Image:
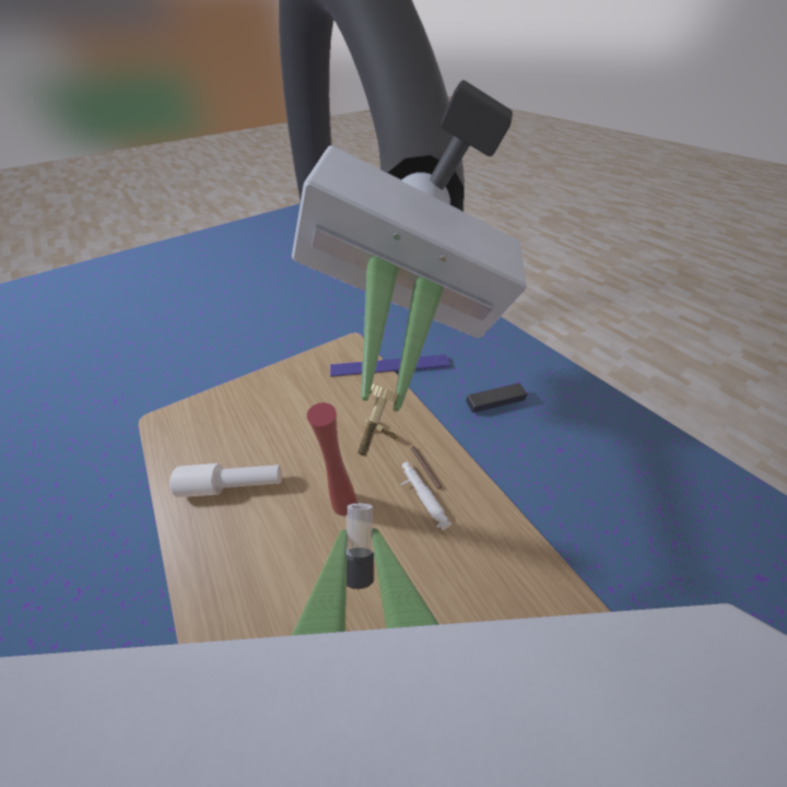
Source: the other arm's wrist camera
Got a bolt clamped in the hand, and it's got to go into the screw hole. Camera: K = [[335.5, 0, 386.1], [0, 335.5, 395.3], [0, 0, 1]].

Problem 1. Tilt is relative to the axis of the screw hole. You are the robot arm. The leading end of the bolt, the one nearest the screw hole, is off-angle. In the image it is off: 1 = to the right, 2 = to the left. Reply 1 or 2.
2
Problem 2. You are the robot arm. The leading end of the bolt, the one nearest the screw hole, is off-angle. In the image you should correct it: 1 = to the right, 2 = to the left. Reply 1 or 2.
1
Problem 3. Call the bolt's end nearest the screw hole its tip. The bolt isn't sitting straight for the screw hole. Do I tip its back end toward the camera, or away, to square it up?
Away
